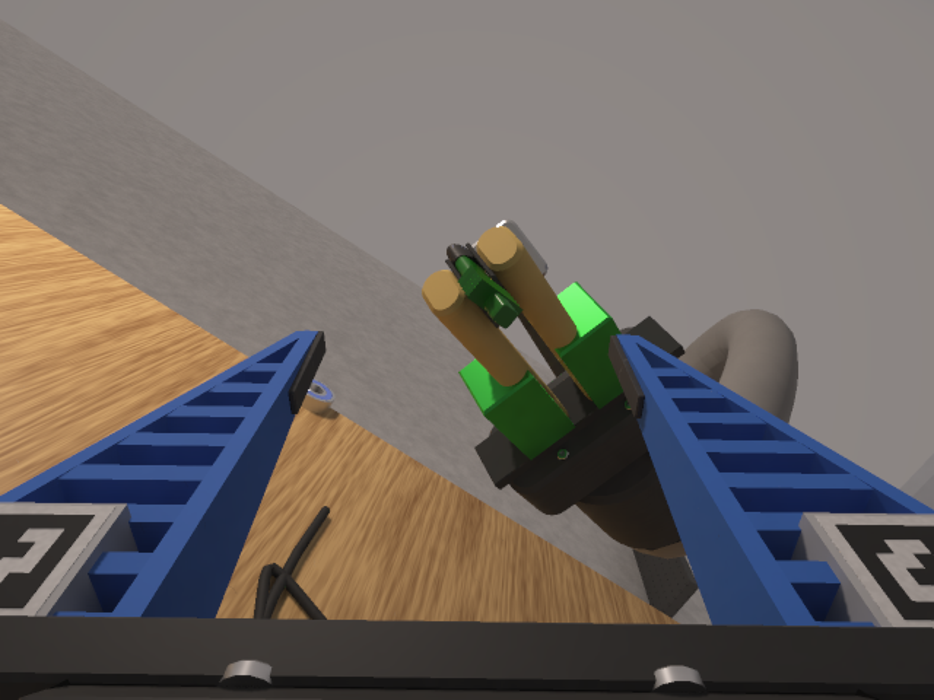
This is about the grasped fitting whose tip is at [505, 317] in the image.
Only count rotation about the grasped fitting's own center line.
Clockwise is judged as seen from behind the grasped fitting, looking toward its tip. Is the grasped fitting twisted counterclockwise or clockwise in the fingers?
clockwise
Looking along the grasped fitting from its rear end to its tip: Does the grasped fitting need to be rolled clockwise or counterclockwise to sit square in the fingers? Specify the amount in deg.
14° counterclockwise
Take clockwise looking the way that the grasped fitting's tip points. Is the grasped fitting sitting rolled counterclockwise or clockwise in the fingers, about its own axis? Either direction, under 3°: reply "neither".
clockwise
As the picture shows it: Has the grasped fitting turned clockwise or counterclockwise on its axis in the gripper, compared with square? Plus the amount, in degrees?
14° counterclockwise
